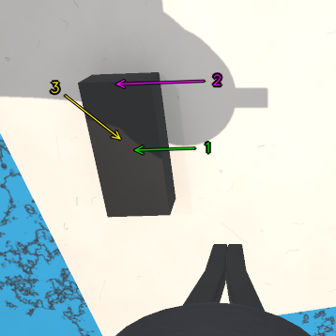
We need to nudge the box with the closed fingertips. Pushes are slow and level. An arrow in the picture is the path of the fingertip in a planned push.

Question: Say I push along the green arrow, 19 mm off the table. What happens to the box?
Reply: It slides along with almost no turn.

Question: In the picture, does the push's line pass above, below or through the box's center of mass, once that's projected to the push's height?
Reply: Through it

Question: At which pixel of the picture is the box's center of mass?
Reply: [132, 147]

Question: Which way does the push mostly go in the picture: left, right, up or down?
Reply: left
